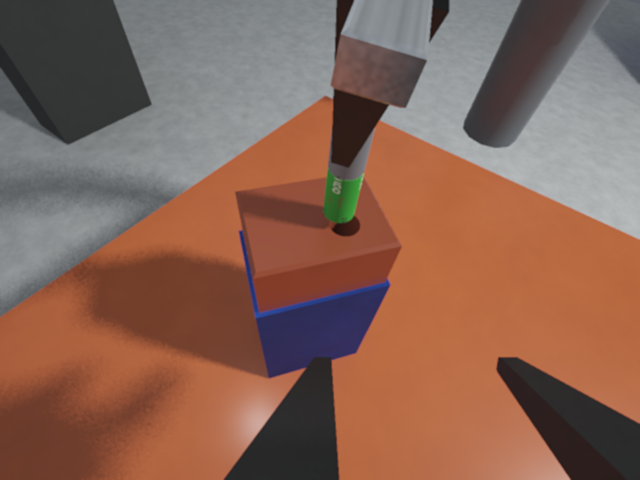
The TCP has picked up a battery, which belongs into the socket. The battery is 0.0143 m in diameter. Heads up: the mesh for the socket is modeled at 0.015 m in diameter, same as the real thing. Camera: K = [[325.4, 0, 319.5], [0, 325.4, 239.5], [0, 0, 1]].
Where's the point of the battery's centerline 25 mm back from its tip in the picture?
x=345, y=172
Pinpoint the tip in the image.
x=338, y=210
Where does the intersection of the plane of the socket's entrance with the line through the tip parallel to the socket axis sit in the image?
x=336, y=221
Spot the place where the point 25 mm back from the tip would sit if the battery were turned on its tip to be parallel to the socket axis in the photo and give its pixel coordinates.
x=346, y=168
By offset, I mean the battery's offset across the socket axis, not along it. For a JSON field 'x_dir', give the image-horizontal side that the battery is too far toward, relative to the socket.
left
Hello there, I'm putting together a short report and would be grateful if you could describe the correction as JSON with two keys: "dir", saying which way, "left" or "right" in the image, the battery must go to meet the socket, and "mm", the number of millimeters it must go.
{"dir": "right", "mm": 3.8}
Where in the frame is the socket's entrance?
x=344, y=224
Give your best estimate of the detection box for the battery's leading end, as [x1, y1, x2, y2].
[323, 198, 354, 223]
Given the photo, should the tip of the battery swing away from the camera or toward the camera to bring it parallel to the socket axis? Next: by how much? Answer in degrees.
toward, 5°
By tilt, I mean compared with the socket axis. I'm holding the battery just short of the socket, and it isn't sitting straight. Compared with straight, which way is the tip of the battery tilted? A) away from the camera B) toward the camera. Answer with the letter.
A
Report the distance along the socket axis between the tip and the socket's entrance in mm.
7.6 mm
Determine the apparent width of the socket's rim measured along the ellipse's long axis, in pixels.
32 px
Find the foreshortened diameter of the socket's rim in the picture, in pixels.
24 px
